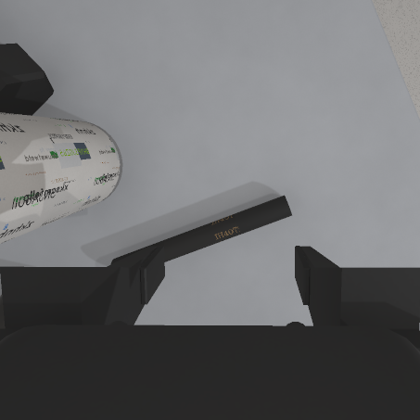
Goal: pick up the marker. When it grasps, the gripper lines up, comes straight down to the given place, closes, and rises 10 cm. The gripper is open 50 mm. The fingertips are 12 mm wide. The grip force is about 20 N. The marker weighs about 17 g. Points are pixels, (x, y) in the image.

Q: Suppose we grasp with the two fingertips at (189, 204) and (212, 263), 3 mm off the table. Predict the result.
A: It's held firmly, and lifts cleanly.
